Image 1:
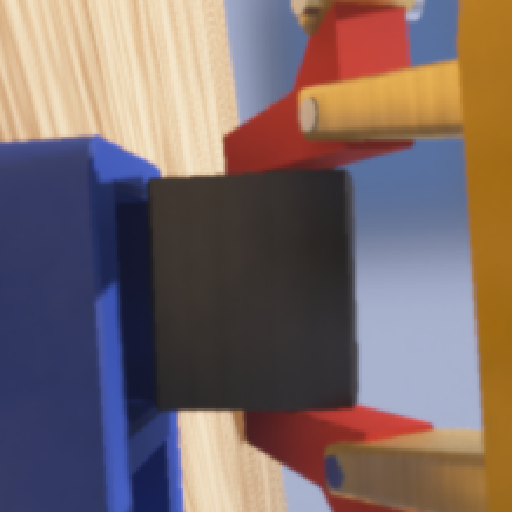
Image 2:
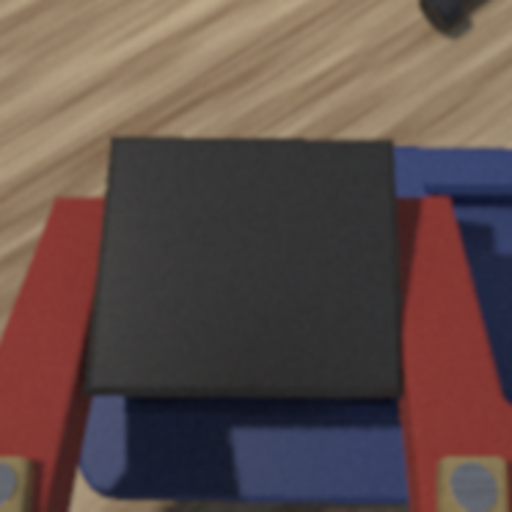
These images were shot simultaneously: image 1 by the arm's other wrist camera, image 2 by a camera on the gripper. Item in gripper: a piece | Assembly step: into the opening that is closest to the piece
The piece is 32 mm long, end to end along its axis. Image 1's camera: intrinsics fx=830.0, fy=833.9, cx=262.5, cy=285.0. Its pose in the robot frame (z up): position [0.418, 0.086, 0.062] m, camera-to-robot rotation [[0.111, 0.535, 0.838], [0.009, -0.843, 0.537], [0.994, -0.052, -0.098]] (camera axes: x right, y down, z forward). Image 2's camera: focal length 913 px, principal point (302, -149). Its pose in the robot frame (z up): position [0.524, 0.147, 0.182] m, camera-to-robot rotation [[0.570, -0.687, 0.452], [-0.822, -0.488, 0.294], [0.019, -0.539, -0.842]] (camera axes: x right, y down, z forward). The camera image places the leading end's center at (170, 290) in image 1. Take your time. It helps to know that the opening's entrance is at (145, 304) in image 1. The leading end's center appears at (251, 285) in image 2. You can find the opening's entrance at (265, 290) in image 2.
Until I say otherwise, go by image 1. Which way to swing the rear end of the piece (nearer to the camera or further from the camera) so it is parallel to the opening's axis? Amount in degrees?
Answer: further, 2°
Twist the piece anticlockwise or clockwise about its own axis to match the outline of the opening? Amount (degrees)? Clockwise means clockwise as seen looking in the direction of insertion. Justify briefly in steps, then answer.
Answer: Across its leading end, its midline runs from (166, 190) to (174, 390)
Matched to the opening, that would run from (166, 190) to (173, 390)
So it's rolled about 1° anticlockwise
Final answer: clockwise, 1°
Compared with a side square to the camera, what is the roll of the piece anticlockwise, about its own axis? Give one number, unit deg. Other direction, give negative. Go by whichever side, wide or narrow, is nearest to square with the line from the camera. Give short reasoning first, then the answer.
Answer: Across its leading end, its midline runs from (166, 190) to (174, 390)
Square to the camera, that would run from (167, 190) to (173, 391)
So it's rolled about 2° anticlockwise
Final answer: 2
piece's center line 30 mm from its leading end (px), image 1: (345, 285)
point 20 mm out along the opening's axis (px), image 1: (260, 298)
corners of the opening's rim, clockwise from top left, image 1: (115, 187), (158, 200), (170, 398), (130, 430)
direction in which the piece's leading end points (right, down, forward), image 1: [-0.99, 0.03, 0.13]
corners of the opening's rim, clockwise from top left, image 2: (152, 187), (384, 190), (392, 405), (132, 402)
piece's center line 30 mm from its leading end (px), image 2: (249, 259)
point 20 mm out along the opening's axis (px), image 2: (263, 270)
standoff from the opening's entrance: 4.4 mm
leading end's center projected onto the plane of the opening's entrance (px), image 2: (252, 289)
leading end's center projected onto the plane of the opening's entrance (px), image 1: (145, 292)
